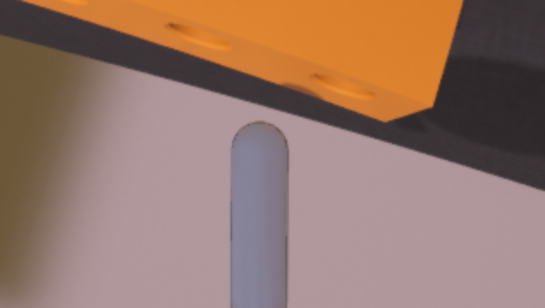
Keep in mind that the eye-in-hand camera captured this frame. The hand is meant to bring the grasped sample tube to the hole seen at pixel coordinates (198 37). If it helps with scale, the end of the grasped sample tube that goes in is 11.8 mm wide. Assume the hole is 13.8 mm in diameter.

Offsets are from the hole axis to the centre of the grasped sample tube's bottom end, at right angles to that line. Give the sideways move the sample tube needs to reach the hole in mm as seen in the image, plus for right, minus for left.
-17.9 mm
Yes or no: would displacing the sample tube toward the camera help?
No
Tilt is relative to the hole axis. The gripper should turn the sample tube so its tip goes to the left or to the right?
So the tip goes to the right.
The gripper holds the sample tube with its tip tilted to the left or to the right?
The tip is tilted to the left.
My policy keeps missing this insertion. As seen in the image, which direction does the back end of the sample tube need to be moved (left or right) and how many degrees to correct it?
Left, 18 degrees
